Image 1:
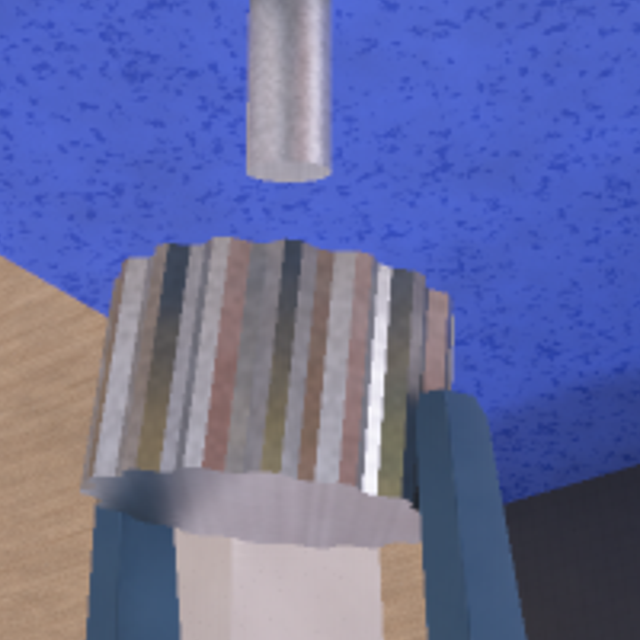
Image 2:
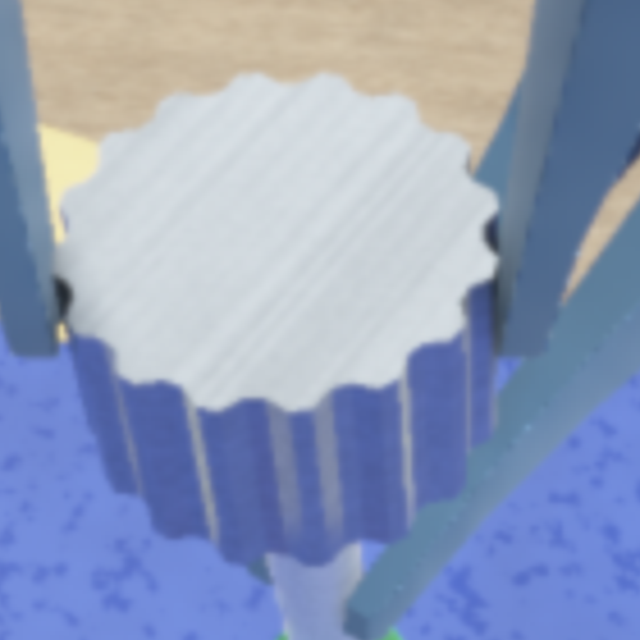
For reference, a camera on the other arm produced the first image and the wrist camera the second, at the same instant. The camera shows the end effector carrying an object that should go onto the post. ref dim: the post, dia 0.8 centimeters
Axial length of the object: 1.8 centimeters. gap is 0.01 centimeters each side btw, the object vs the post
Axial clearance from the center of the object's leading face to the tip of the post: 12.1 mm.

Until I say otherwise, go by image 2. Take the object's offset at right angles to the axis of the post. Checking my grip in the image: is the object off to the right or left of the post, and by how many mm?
Right, 1 mm

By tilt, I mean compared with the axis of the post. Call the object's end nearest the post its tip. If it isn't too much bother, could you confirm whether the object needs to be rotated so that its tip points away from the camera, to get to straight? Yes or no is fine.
Yes

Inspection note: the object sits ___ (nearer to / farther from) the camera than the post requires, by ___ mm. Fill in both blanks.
Farther from, 1 mm

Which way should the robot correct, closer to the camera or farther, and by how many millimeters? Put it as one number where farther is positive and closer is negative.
-1 mm

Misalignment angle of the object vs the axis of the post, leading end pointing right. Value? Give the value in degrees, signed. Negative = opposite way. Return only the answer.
-3

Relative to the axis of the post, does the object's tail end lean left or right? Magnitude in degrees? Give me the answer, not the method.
right, 3 degrees
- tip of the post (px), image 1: [288, 172]
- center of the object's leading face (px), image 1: [284, 299]
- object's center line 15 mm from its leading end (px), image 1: [266, 471]
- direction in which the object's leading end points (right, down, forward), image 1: [0.09, -0.86, 0.50]
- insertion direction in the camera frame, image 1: [0.00, -0.93, 0.36]
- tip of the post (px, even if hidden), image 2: [298, 480]
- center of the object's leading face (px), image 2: [292, 394]
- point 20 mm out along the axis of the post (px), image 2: [274, 364]
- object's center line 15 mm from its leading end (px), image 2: [277, 263]
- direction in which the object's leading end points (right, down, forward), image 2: [0.06, 0.61, 0.79]
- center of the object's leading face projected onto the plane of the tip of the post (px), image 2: [306, 463]
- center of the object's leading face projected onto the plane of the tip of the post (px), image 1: [285, 167]

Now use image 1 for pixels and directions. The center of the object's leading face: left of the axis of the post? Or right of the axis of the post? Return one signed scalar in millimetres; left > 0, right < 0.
0

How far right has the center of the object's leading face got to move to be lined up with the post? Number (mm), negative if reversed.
0
